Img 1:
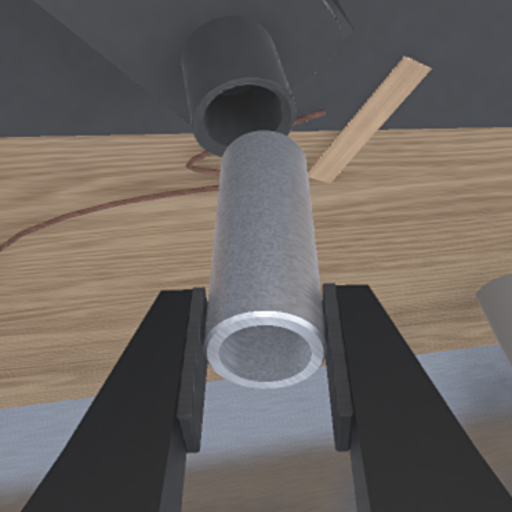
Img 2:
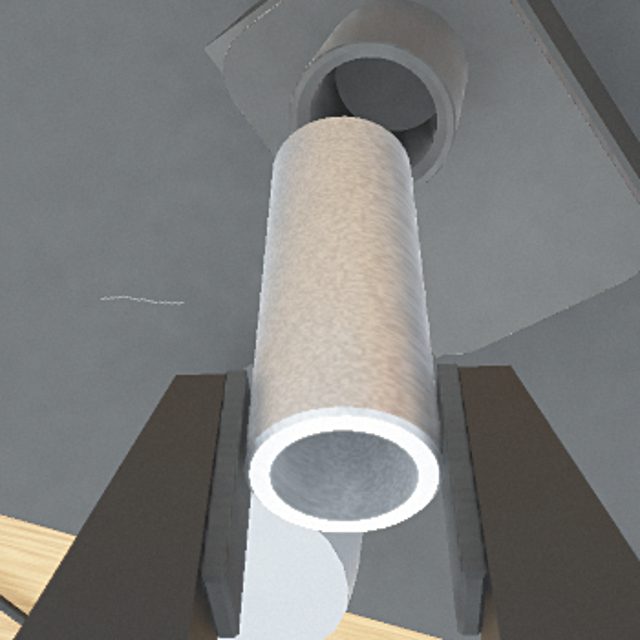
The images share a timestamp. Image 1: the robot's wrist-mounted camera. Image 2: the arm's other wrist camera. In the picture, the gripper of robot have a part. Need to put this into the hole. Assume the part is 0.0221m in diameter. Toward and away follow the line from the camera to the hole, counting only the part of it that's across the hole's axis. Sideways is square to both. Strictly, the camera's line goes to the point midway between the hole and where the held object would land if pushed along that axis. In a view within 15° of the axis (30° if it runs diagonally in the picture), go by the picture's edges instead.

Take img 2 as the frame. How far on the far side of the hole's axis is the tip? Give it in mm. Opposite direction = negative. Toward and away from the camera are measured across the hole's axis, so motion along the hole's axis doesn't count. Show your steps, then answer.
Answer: Img 2: tip at (341, 176), hole at (370, 123)
Img 1: tip at (263, 167), hole at (244, 122)
Let g be the gap along the axis, d the offset away from img 2's camera, and s the offset to the right in img 2
s ≈ -0.8 mm
In img 2 it looks 9.4 mm out along the axis: 0.38 g + 0.93 d + 0.01 s = 9.4
In img 1 it looks 12.4 mm out along the axis: 0.67 g - 0.63 d - 0.39 s = 12.4
Solving: g = 19.9 mm, d = 2.0 mm
=> 2.0

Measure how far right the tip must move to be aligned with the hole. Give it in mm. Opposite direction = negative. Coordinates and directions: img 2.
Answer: 0.8

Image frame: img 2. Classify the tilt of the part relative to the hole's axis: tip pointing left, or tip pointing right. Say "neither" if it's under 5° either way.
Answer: left

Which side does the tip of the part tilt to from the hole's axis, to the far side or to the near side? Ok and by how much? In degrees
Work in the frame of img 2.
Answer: near side, 6°
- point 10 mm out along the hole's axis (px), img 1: (251, 146)
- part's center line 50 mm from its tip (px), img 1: (264, 319)
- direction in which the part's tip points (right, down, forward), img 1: [0.03, -0.62, 0.78]
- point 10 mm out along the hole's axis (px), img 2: (361, 144)
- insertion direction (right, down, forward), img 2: [0.22, -0.45, 0.86]
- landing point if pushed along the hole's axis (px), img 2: (362, 131)
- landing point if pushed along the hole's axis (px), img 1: (250, 117)
